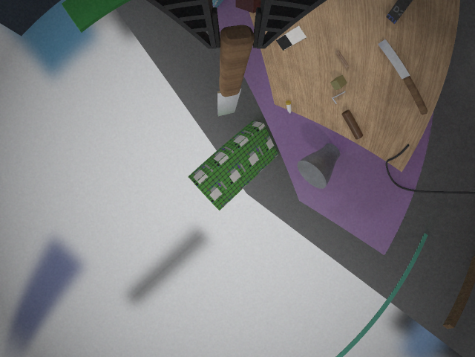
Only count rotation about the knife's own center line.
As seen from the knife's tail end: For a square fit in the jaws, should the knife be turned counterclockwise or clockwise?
clockwise

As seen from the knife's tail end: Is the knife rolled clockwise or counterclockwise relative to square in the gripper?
counterclockwise

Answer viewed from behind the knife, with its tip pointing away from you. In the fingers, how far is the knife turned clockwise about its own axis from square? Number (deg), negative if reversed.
-14.6

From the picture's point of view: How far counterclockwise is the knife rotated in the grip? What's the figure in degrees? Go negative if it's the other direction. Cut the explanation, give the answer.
14.6
